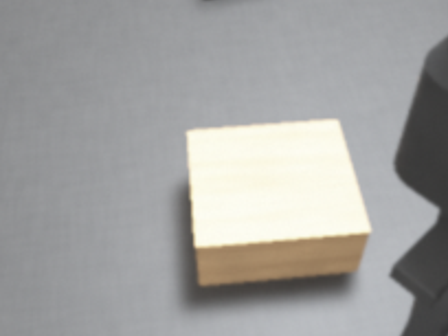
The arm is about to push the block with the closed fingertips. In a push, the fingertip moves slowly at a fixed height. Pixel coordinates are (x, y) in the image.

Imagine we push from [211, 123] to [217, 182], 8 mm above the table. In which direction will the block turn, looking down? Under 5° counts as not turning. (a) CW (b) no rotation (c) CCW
c
